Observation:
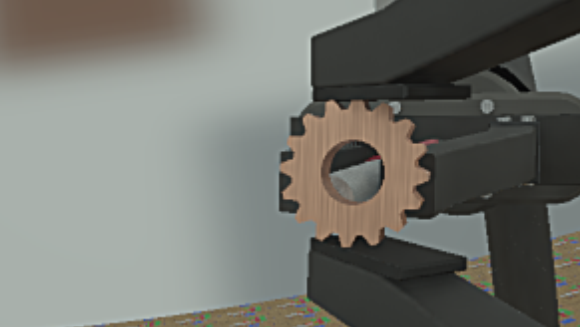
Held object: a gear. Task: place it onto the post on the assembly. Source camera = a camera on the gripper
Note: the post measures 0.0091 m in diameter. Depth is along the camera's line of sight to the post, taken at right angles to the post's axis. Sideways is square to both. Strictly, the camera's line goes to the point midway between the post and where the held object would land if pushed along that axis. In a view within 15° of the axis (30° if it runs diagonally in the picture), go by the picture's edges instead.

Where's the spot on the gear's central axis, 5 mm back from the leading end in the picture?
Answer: (355, 172)

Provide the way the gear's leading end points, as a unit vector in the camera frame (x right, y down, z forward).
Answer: [0.44, 0.13, 0.89]

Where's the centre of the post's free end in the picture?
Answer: (326, 202)

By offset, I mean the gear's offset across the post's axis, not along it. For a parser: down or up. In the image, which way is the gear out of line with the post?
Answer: up

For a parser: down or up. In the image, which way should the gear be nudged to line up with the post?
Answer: down

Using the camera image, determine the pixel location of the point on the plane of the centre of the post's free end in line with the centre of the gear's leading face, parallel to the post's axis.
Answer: (363, 169)

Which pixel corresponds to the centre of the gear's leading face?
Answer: (359, 171)

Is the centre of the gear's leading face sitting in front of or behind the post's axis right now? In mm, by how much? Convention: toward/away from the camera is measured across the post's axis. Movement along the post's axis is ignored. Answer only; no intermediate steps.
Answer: in front, 8.2 mm

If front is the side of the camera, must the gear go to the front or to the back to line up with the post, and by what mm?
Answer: To the back, 8.2 mm.

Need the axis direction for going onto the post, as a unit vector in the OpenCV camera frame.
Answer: [0.52, 0.07, 0.85]
